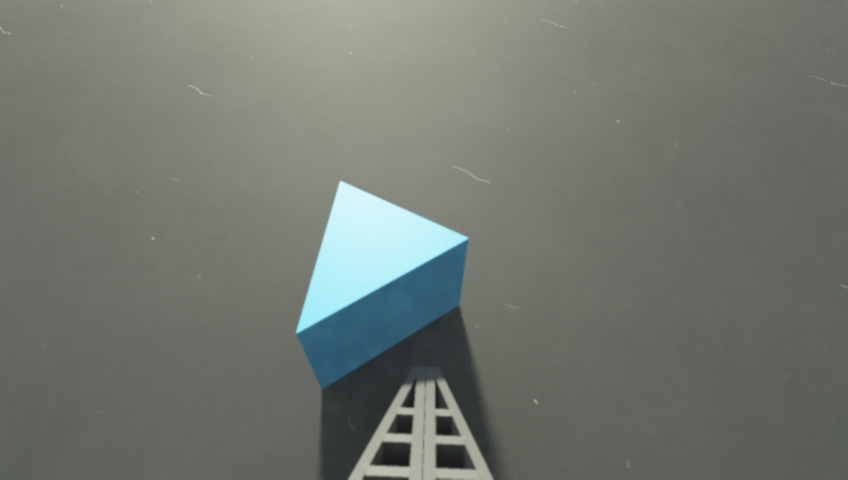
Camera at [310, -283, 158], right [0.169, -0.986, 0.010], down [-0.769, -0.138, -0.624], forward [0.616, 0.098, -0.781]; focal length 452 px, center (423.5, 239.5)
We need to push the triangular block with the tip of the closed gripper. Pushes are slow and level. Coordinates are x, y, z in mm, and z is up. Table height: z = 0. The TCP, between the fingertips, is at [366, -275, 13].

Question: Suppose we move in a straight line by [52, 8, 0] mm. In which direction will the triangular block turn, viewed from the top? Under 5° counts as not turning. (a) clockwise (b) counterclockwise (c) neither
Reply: b

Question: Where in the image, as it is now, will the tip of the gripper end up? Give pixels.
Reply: [427, 254]

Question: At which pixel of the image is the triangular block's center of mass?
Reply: [375, 280]

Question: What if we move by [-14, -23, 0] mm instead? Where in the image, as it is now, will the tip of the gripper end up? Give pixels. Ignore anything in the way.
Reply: [493, 439]
